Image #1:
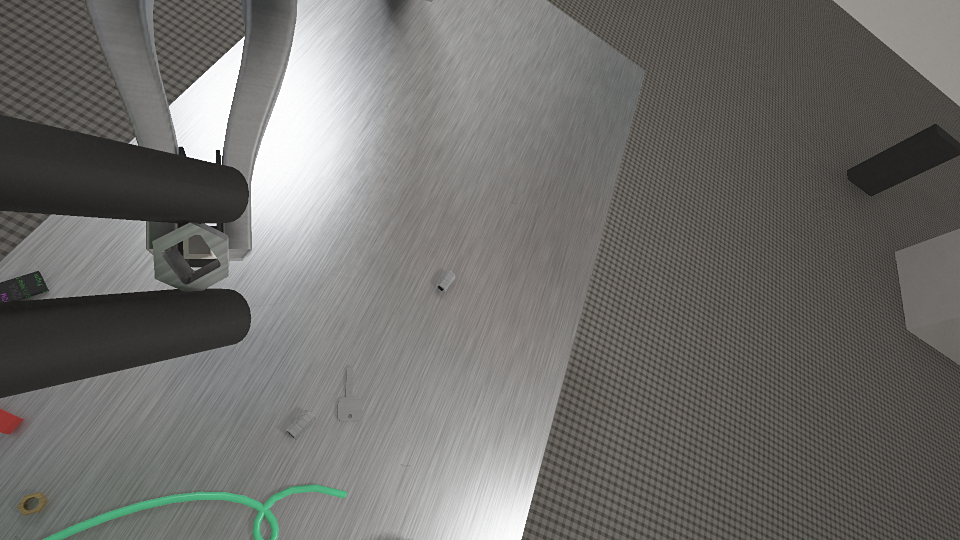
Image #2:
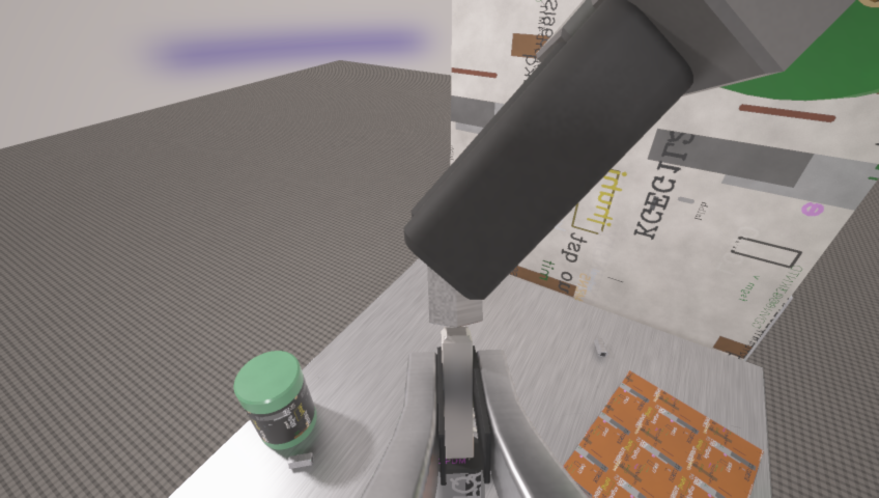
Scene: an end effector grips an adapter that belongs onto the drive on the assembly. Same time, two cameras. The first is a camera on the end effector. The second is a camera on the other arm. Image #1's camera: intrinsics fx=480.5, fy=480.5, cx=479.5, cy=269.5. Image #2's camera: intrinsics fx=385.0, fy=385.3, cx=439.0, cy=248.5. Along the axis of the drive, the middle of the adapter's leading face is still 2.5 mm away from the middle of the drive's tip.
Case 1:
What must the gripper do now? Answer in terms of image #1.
Tilt the adapter's back end 5° toward the top of the picture, pivoting on its leading end. Turn it 31° clockwise, as seen from its back end. Move the adapter 1.3 mm toward the top of the picture. Then push it straight on.
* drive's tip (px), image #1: (199, 244)
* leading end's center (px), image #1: (199, 250)
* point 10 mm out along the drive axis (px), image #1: (196, 243)
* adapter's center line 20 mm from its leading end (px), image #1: (192, 258)
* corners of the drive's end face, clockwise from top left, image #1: (185, 232), (213, 232), (213, 256), (185, 256)
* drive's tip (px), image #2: (456, 331)
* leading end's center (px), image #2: (455, 317)
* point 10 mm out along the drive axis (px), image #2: (455, 286)
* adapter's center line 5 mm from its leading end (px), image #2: (454, 295)
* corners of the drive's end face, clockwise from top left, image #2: (443, 326), (467, 325), (469, 336), (444, 337)
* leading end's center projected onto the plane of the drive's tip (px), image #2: (455, 328)
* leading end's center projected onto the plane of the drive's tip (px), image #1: (200, 250)
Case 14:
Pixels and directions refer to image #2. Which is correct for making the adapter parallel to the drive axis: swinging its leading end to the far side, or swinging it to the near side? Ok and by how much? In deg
far side, 5°
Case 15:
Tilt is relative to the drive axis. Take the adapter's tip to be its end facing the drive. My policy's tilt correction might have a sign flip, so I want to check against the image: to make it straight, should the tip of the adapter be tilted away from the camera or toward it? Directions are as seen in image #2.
The tip should be tilted away from the camera.
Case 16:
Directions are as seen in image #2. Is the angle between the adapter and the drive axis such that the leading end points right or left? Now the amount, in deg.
0°
